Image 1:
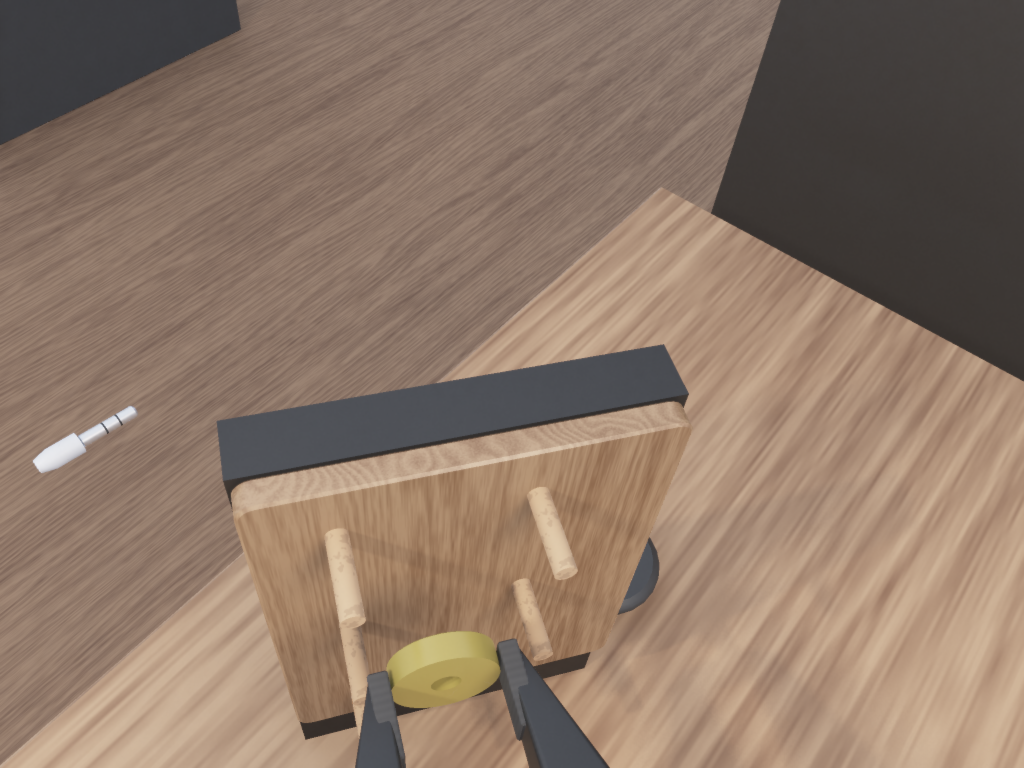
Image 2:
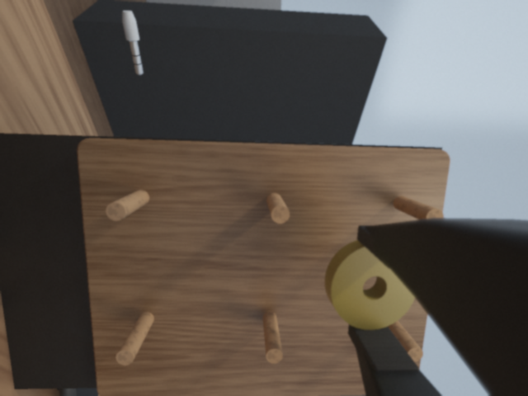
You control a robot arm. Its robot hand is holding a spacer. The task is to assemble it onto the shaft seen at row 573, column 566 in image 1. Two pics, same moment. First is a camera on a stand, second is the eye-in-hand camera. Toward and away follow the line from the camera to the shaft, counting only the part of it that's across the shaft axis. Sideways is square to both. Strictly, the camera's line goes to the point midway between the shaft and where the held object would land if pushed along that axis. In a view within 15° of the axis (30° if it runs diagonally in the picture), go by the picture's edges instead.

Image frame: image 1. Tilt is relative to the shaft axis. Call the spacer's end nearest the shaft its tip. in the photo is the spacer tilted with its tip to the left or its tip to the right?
right
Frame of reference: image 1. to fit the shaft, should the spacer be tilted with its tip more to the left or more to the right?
left
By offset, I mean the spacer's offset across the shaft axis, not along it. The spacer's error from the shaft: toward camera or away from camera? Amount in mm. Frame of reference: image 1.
Away from camera, 18.0 mm.
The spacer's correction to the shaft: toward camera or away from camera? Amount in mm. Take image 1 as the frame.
Toward camera, 18.0 mm.
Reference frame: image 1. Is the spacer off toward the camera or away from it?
away
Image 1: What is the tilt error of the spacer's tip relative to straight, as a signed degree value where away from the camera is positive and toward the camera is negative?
+3°
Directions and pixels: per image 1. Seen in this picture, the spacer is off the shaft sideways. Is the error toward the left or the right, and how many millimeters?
Toward the left, 37.3 mm
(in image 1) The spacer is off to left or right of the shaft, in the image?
Left
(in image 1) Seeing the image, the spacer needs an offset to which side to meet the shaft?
The right
